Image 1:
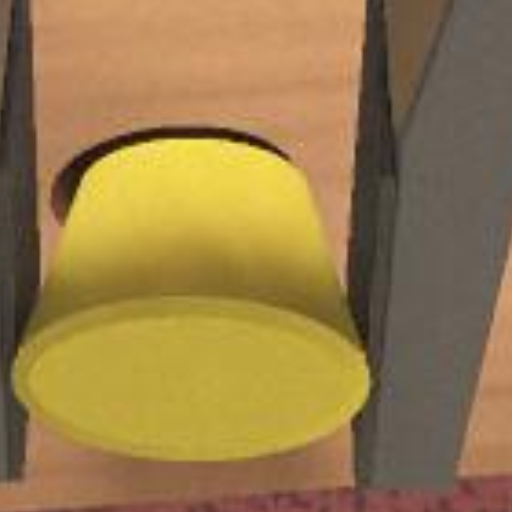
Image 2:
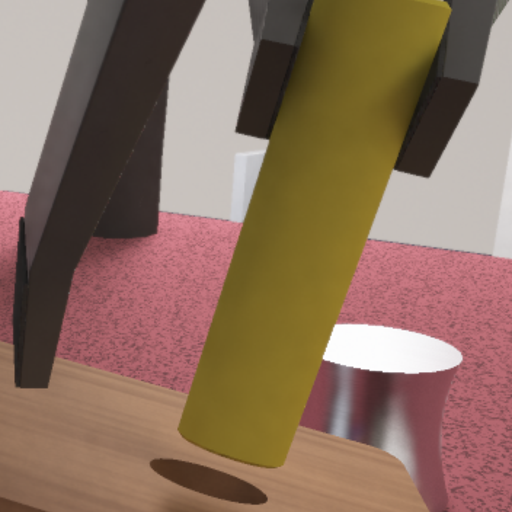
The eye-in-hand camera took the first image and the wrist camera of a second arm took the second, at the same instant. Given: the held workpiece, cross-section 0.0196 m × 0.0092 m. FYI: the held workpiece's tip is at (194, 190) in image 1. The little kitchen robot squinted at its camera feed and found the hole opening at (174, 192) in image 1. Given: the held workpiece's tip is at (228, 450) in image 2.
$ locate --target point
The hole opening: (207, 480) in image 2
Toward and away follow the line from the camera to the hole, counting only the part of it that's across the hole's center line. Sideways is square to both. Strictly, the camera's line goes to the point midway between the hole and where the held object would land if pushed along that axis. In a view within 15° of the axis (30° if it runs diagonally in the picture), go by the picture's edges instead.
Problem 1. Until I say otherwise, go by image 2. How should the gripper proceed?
Roll the held workpiece 6° counterclockwise, as seen from its rear end. Shift the held workpiece 1.7 mm left and 1.2 mm toward the camera. Then slide it straight in.
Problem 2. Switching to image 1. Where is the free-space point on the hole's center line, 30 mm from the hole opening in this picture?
(170, 242)
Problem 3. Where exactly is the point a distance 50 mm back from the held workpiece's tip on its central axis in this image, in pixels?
(192, 287)
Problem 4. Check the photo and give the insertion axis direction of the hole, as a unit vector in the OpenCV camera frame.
[-0.01, -0.15, 0.99]
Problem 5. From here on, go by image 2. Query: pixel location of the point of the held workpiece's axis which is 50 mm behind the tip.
(318, 186)
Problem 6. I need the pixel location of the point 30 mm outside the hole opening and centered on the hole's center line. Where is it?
(258, 333)
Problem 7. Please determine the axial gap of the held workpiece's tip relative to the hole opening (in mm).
6.7 mm
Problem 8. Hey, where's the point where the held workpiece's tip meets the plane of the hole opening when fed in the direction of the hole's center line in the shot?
(217, 481)
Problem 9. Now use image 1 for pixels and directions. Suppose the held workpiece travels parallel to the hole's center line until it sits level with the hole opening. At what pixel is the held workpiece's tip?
(195, 180)
